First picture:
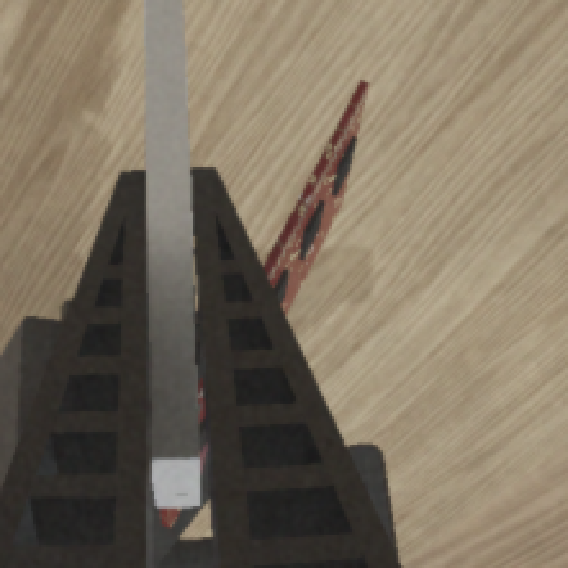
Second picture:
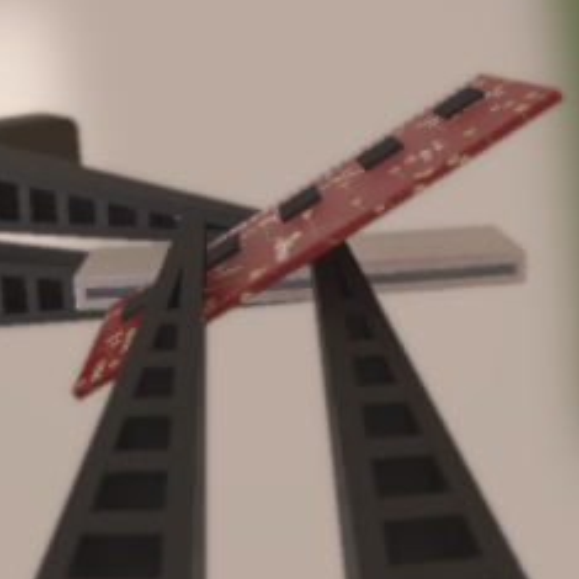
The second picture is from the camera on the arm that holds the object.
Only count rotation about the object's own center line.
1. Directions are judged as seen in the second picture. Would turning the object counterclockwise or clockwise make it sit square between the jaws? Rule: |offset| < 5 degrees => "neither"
clockwise

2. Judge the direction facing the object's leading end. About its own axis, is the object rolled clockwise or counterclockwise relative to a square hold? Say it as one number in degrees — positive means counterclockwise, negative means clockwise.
-29

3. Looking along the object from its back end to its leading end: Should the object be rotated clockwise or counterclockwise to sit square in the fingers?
clockwise

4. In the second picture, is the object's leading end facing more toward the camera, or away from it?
away
